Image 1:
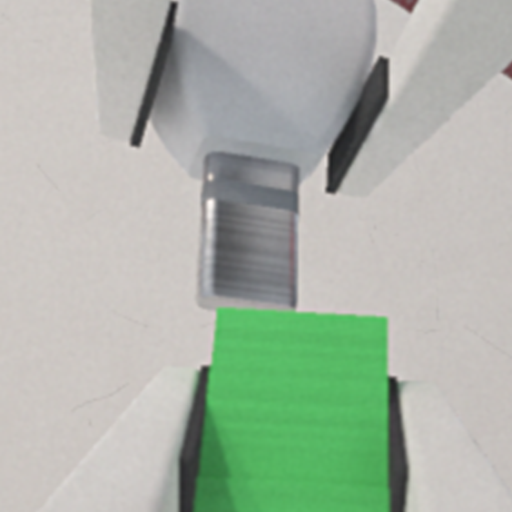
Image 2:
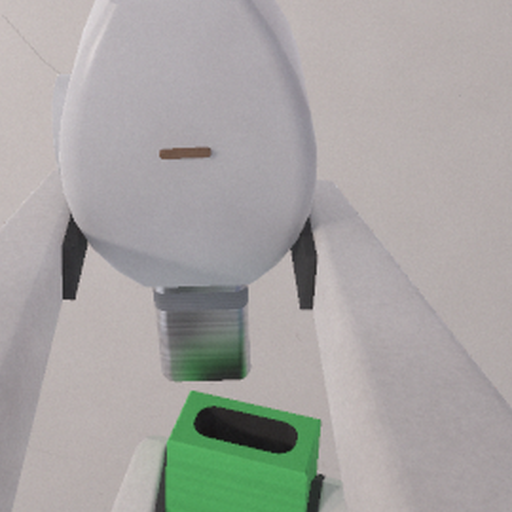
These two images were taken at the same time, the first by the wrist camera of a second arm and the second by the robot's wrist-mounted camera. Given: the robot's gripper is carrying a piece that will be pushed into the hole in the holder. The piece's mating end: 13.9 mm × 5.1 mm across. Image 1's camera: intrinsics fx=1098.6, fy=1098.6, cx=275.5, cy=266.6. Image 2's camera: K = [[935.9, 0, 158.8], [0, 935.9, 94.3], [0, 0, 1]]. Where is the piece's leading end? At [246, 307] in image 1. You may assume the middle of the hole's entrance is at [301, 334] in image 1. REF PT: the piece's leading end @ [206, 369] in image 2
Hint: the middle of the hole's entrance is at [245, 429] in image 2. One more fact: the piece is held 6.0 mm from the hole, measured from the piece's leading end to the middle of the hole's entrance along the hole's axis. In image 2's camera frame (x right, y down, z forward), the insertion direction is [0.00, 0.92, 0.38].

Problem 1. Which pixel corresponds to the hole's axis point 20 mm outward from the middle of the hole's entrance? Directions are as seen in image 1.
[307, 208]
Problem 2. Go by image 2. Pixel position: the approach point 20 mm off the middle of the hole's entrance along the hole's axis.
[250, 320]
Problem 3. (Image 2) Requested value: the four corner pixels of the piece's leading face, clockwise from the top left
[164, 358], [248, 356], [249, 380], [163, 382]
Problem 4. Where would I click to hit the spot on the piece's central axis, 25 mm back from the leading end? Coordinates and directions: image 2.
[197, 241]
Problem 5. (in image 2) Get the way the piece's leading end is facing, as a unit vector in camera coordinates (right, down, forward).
[0.08, 0.87, 0.48]
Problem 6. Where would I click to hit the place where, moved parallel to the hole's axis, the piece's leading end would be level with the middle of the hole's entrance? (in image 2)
[205, 400]
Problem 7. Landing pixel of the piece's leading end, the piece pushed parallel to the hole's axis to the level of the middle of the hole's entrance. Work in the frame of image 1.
[242, 347]
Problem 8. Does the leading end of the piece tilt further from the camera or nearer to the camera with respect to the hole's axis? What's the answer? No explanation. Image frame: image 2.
Further
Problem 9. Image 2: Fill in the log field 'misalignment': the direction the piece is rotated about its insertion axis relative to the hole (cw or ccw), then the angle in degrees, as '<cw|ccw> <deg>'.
ccw 16
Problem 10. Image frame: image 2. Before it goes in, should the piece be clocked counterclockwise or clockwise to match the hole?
clockwise
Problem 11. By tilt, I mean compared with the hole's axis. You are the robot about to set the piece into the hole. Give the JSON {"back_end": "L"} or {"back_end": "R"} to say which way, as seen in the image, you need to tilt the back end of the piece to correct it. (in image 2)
{"back_end": "R"}
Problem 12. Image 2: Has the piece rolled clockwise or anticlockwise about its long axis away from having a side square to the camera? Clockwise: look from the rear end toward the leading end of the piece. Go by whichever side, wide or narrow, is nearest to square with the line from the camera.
Clockwise
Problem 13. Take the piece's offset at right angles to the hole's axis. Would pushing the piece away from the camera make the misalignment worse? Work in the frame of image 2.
Yes
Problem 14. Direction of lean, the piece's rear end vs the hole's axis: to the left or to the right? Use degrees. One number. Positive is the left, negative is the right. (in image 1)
+2
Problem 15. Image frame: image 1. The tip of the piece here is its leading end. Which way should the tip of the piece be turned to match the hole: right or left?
Left
